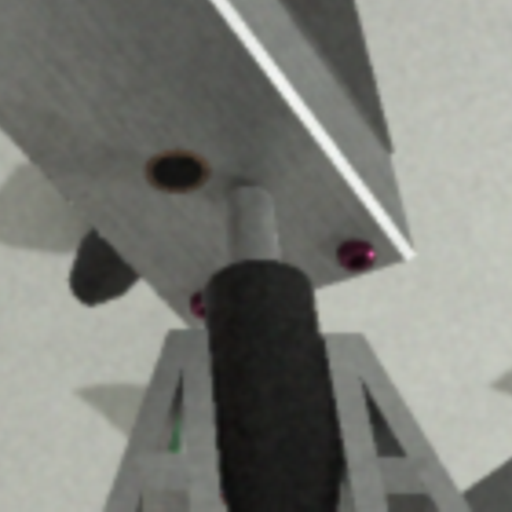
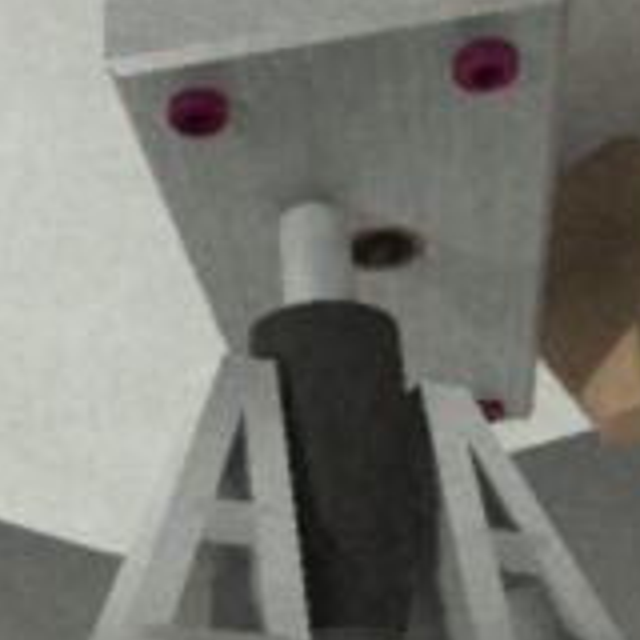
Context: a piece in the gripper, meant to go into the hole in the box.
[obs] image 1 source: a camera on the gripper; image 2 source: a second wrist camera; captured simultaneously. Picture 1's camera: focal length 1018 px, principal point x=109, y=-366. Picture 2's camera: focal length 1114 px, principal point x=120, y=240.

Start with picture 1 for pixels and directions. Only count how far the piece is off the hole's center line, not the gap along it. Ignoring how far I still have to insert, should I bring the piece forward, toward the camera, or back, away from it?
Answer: I should bring it forward.

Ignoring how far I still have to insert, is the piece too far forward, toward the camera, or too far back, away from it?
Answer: It's too far back.

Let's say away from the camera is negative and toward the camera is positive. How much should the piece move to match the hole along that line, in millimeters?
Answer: +4.5 mm

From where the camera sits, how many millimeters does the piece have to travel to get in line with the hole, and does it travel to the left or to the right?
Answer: 7.6 mm, to the left

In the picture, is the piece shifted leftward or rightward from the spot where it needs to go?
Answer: It's shifted rightward.

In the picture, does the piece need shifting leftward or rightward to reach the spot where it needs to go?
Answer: It needs shifting leftward.
